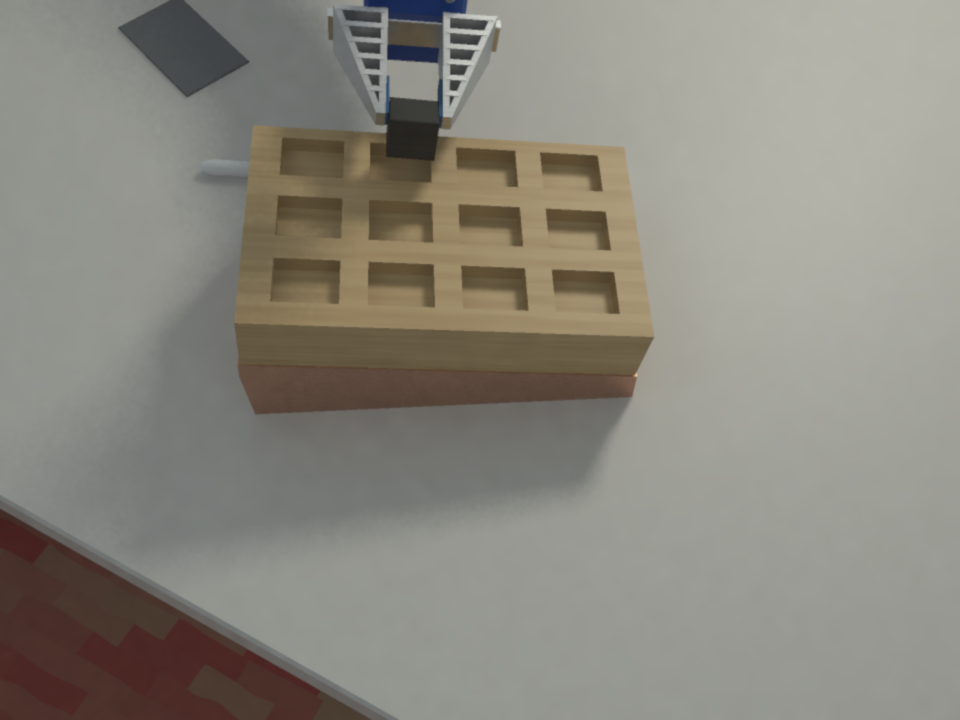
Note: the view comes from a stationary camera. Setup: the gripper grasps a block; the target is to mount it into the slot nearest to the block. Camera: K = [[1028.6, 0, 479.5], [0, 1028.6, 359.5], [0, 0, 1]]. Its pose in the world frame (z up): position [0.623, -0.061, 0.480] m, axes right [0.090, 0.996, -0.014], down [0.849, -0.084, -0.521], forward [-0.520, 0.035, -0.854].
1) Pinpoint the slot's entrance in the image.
(400,162)
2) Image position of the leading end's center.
(409,148)
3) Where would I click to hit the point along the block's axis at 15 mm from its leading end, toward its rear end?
(412,124)
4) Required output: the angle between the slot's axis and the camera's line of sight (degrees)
43
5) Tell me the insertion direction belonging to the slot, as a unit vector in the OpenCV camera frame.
[-0.13, 0.52, 0.84]
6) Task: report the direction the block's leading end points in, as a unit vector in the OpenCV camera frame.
[-0.15, 0.63, 0.76]
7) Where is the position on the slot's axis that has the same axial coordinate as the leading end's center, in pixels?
(402,142)
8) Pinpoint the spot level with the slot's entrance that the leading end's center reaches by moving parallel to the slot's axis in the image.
(408,167)
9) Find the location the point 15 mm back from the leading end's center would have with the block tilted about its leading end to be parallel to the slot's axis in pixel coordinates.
(412,127)
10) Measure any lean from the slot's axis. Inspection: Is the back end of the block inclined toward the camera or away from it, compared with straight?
The back end is inclined 8° away from the camera.
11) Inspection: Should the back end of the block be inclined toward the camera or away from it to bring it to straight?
The back end should be inclined 8° toward the camera.
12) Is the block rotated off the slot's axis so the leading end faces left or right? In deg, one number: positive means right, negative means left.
-1
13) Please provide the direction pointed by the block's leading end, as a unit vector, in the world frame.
[0.12, -0.17, -0.98]
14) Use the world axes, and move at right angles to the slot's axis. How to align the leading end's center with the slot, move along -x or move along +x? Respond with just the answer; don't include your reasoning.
-x
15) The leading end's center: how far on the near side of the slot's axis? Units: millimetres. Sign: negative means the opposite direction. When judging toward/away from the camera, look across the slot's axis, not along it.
+2.9
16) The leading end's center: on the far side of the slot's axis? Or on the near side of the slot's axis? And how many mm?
2.9 mm to the near side
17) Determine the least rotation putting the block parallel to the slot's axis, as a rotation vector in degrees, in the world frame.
[2, 7, -1]
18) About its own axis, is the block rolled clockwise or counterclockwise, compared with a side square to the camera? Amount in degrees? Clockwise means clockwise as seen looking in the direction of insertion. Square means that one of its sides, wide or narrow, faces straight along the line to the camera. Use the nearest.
5° counterclockwise
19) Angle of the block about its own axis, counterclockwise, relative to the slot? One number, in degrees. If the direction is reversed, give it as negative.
-1
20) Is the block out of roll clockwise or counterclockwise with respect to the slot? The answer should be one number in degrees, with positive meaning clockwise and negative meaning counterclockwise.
+1
